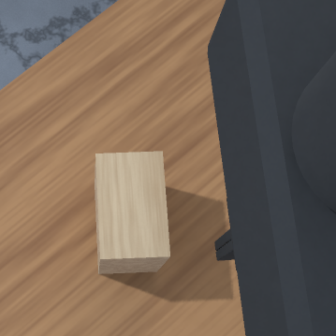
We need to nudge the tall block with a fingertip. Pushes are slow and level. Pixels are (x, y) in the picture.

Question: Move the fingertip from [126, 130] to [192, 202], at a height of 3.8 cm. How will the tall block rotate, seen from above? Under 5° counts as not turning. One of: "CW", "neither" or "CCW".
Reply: CW
